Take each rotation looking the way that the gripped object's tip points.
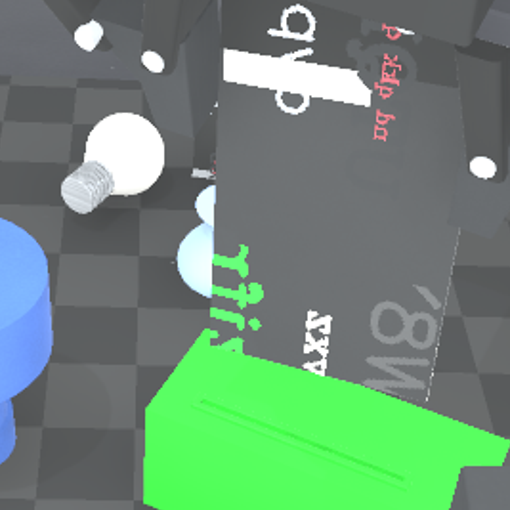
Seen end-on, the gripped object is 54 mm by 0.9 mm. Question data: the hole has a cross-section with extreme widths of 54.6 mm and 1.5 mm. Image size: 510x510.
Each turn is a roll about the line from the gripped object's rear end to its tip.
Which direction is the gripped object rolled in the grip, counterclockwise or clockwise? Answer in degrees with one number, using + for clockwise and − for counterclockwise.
-2
